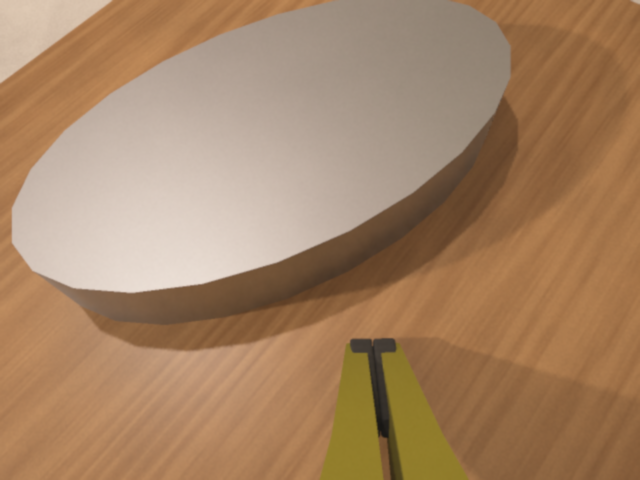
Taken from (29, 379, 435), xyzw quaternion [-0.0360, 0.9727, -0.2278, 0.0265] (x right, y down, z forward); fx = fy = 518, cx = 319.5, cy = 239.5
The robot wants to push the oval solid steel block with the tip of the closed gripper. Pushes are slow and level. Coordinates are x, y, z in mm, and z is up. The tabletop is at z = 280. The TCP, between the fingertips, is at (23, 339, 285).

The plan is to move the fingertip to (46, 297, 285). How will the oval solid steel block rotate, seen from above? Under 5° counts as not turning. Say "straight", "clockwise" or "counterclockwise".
straight

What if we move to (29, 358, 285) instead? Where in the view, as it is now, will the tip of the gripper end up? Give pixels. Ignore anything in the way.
(344, 413)
